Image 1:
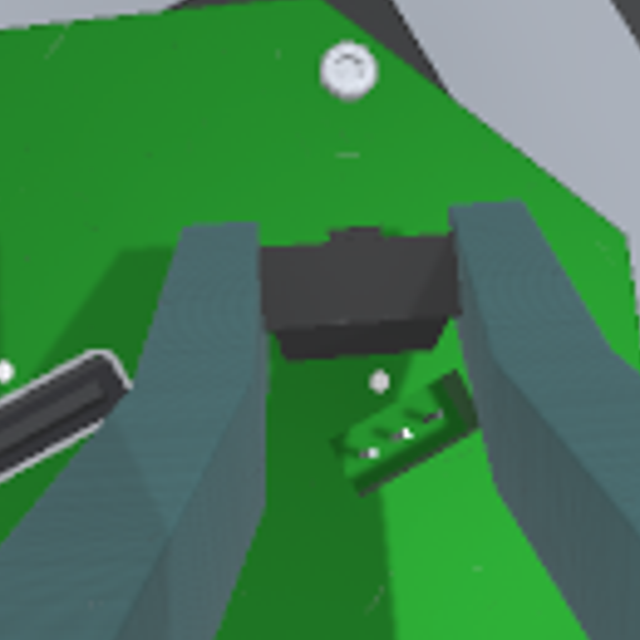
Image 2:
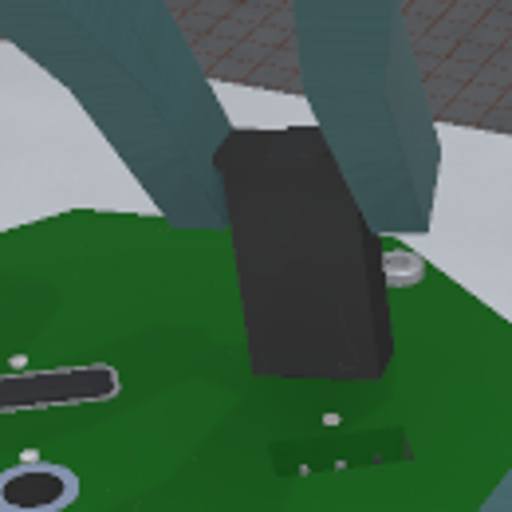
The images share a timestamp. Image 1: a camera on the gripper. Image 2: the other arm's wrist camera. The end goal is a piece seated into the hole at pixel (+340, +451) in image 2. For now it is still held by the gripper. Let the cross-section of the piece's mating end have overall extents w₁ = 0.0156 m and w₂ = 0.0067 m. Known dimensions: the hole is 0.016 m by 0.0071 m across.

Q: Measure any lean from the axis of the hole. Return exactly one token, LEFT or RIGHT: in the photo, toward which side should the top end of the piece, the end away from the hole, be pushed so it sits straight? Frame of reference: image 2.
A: RIGHT
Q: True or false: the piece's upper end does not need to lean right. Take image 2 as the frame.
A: false
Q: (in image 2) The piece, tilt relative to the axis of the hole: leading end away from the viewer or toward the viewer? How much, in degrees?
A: 3° toward
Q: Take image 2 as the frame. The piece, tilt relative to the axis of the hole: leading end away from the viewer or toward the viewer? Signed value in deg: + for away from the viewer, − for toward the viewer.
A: -3
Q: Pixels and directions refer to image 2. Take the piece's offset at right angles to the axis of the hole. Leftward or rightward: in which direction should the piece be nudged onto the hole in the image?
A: Rightward
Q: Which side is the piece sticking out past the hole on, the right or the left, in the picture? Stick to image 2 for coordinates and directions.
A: left
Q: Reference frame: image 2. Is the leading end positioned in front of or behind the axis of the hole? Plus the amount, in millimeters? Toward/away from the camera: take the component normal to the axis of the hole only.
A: 12.6 mm behind
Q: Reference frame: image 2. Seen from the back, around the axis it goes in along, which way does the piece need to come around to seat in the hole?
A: Counterclockwise
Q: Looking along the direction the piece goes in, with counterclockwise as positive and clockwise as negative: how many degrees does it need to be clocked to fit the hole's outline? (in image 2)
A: 25°
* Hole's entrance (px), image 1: x=408, y=433
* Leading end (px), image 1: x=356, y=325
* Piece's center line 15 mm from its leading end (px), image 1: x=358, y=304
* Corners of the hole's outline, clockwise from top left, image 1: x=328, y=440, x=456, y=367, x=488, y=424, x=360, y=498
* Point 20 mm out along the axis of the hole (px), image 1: x=439, y=424
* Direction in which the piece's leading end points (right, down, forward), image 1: [0.10, 0.18, 0.98]
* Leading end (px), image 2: x=324, y=365
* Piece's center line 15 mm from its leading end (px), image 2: x=308, y=253
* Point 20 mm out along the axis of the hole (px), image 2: x=336, y=302
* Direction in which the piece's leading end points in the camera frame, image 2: [0.07, 0.89, 0.45]
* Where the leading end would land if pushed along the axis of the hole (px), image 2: x=324, y=391
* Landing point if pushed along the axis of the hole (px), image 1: x=353, y=329
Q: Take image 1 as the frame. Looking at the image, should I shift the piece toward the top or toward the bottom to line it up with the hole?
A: Shift it toward the bottom of the image.
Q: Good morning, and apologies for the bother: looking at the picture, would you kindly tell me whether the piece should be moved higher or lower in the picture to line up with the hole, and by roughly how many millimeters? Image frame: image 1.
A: Lower, by 11.2 mm
